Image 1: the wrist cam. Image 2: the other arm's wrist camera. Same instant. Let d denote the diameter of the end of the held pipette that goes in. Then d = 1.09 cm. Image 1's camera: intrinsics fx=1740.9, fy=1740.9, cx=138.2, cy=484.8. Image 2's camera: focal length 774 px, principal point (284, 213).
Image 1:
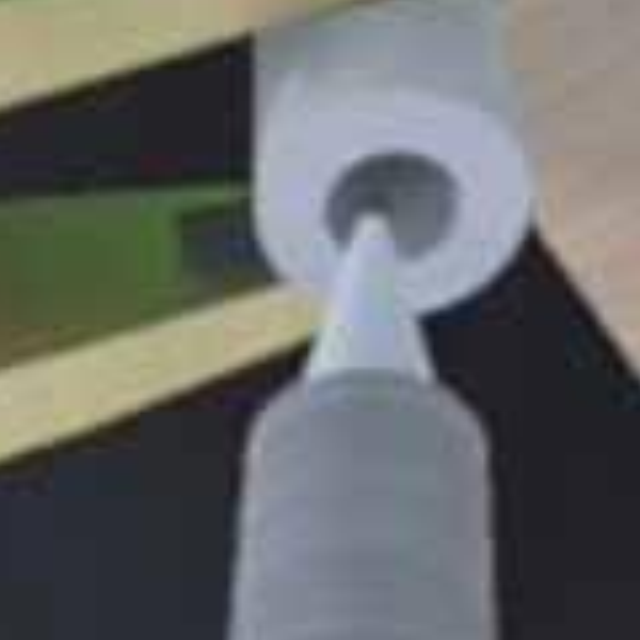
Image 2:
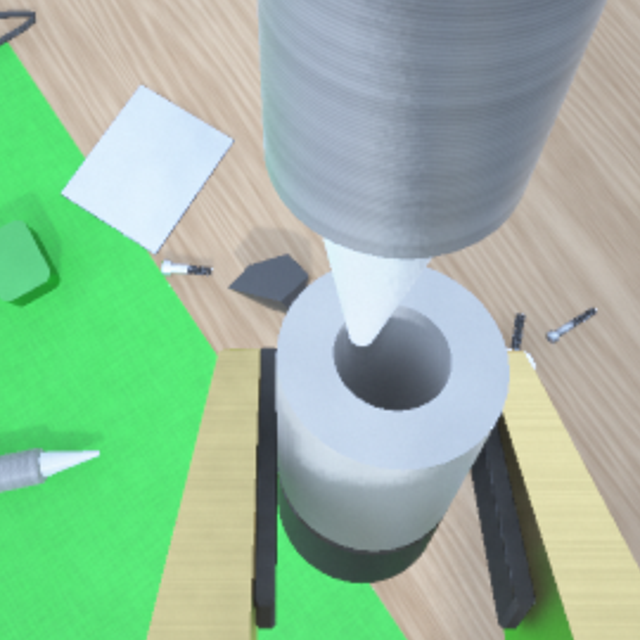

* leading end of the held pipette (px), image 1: (372, 227)
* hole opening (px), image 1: (392, 209)
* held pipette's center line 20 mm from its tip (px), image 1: (368, 397)
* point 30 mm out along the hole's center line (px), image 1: (418, 462)
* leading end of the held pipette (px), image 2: (361, 334)
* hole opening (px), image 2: (392, 355)
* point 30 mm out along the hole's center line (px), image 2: (445, 139)
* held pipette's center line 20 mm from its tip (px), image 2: (385, 203)
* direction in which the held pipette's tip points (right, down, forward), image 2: [0.01, 0.56, 0.83]
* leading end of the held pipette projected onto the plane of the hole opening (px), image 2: (355, 371)
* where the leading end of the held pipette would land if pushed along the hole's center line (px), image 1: (368, 174)

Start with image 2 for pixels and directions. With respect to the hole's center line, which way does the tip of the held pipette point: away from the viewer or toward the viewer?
away

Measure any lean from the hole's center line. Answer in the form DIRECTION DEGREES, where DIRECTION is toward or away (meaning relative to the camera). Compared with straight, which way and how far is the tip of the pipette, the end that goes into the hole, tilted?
away 4

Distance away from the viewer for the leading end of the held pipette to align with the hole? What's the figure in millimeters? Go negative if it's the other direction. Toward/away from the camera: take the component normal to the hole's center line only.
+2.6

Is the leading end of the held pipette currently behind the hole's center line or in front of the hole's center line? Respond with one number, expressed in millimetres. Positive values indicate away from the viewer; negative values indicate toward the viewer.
-2.6

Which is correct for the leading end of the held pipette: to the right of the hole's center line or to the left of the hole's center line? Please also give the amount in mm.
3.1 mm left

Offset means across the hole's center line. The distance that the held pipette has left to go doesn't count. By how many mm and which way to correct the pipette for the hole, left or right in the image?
3.1 mm right

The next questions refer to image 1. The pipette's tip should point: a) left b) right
a

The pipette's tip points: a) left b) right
b
